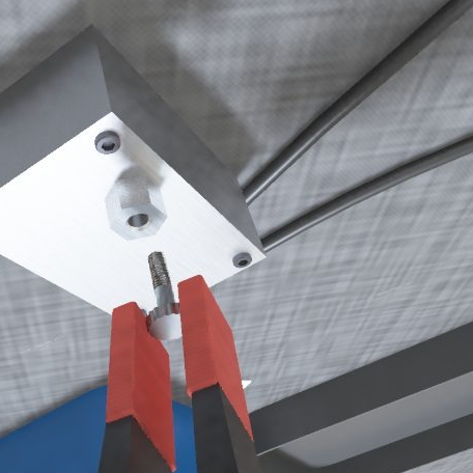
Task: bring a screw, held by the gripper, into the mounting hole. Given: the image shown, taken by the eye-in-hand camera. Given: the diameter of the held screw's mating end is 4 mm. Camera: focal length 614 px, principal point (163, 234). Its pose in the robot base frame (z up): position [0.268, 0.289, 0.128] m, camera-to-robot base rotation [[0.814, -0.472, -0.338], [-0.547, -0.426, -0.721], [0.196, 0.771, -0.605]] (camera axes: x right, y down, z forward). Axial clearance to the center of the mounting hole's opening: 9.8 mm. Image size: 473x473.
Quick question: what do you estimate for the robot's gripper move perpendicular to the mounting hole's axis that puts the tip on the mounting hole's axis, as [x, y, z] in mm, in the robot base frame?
[-1.6, 1.4, 0.0]
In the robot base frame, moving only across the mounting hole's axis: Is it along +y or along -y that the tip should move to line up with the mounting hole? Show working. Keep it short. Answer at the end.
Move right ≈ -2.1 mm, along [0.89, -0.46, 0.00]
Move farther from the camera ≈ -0.5 mm, along [-0.46, -0.89, 0.00]
y: -2.1 × -0.46 + -0.5 × -0.89 = 1.4 mm
Answer: +y
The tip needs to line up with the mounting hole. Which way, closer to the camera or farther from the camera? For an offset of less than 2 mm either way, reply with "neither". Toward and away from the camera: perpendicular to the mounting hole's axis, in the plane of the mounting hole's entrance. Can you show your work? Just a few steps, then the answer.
Tip at (156, 256), mounting hole at (138, 222)
Gap along the axis ≈ 9.8 mm
Pushed straight in, it lands at (148, 222)
Its miss has a component of 1.4 px farther from the camera
Scale that way ≈ 2.76 px/mm
Offset = 1.4 / 2.76 = 0.5 mm
Answer: neither
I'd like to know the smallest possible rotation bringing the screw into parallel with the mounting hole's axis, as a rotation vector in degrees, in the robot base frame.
[3, 0, 0]
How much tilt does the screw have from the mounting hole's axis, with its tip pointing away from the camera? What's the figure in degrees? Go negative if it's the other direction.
+3
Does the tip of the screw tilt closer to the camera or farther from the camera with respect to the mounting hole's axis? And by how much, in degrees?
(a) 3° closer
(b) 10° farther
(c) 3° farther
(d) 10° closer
c
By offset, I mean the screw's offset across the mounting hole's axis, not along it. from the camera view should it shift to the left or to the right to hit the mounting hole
to the left
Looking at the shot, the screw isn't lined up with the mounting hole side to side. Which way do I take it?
Left
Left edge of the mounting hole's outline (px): (128, 225)
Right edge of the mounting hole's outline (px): (149, 220)
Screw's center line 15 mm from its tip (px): (168, 312)
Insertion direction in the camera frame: [-0.20, -0.77, 0.61]
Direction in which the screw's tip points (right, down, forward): [-0.17, -0.74, 0.65]
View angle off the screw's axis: 52°
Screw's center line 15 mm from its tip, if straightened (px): (170, 314)
